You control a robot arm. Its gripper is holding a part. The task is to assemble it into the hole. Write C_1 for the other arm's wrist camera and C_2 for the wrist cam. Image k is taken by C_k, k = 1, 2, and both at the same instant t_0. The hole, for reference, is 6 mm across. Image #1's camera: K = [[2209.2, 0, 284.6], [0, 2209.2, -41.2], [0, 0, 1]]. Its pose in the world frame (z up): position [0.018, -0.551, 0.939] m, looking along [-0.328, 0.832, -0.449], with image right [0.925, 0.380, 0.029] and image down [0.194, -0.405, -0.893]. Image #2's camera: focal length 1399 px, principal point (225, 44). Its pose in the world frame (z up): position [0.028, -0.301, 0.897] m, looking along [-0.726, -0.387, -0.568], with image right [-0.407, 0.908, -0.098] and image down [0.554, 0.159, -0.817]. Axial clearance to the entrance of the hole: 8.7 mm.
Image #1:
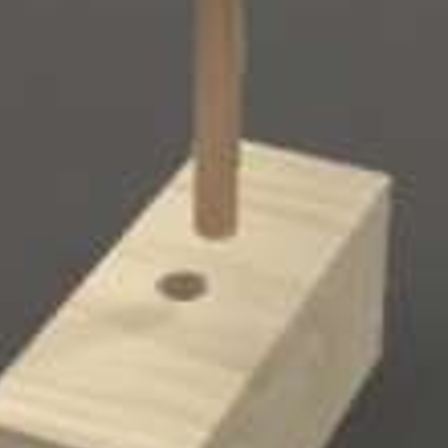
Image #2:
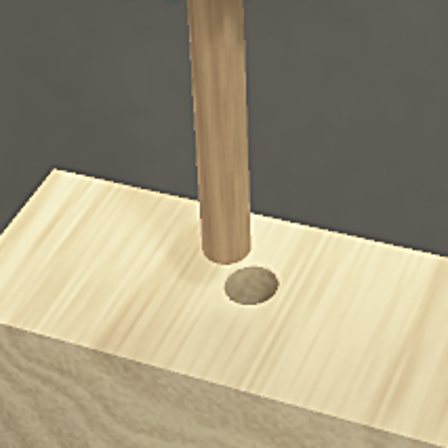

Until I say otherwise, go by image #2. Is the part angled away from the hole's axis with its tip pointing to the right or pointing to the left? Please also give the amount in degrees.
3.7° left
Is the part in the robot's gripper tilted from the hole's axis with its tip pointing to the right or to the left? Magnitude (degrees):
3.7° left
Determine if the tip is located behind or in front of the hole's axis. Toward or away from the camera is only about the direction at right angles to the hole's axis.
in front
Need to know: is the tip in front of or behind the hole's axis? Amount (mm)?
4 mm in front
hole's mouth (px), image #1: (181, 285)
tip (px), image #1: (215, 232)
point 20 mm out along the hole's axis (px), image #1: (183, 140)
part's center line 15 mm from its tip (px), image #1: (217, 116)
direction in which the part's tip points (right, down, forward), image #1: [-0.03, 0.92, 0.39]
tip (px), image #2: (226, 251)
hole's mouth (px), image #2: (251, 284)
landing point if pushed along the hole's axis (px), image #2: (234, 310)
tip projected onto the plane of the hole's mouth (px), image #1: (214, 294)
